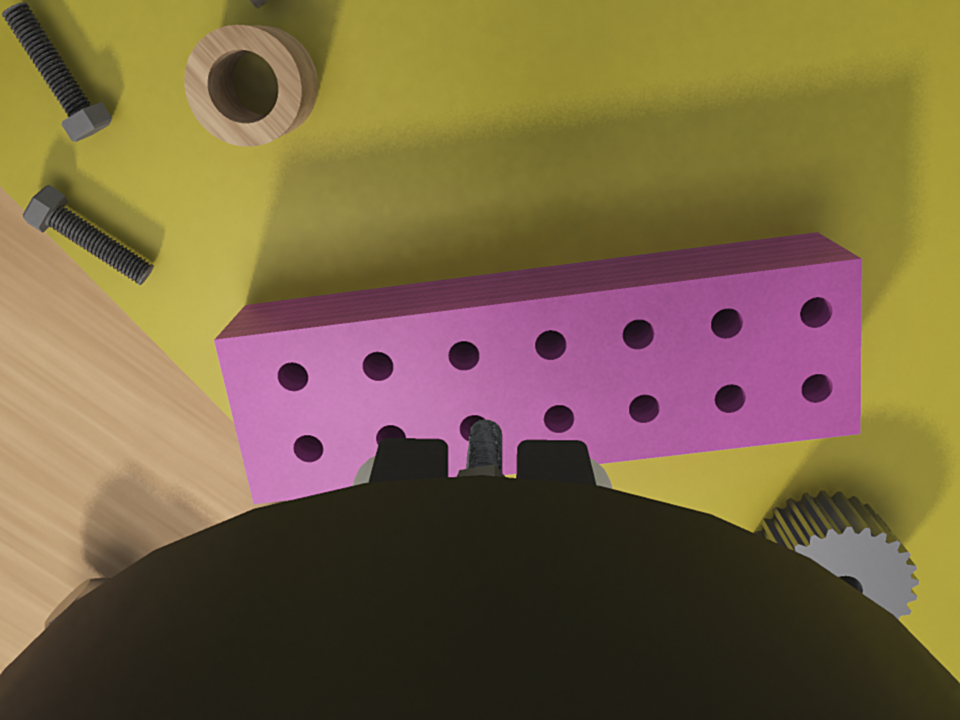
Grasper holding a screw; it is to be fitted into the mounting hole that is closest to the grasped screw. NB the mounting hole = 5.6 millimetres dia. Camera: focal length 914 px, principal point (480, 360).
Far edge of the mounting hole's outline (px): (463, 370)
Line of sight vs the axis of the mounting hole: 19 deg
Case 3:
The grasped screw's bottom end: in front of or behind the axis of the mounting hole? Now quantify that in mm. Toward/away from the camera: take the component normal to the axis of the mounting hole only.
1.4 mm behind
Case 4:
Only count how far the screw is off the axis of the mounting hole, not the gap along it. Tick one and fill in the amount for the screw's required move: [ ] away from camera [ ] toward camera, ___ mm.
Toward camera, 1.4 mm
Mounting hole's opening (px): (463, 355)
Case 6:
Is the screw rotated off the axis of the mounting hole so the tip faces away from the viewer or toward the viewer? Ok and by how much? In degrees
2 deg away
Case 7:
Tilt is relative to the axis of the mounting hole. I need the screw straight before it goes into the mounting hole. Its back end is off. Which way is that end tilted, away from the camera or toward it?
Toward the camera.
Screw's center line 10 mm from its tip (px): (484, 462)
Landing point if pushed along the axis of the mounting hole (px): (486, 363)
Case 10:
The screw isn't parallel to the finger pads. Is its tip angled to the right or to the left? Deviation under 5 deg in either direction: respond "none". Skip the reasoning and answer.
none
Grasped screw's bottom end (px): (486, 434)
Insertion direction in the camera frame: [0.01, -0.34, 0.94]
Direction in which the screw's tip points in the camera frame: [0.03, -0.30, 0.95]
